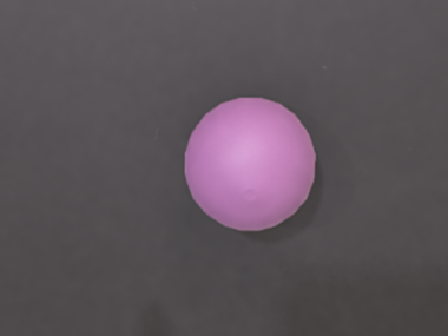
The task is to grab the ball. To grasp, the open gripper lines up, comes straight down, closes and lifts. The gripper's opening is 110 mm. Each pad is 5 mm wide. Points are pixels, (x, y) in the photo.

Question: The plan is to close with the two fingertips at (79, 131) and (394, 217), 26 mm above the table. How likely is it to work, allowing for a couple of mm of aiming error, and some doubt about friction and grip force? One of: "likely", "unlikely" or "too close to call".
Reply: likely
